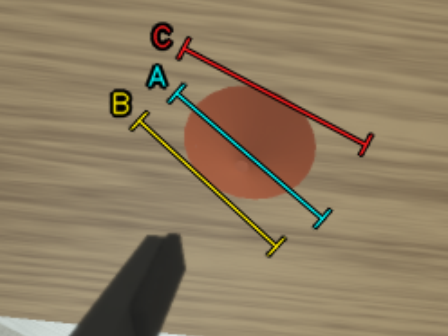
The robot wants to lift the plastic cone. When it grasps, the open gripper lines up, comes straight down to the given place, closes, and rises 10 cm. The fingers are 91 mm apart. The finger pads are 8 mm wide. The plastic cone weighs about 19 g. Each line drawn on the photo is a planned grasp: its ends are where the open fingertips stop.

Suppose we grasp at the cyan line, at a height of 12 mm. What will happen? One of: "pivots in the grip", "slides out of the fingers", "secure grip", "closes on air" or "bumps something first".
slides out of the fingers
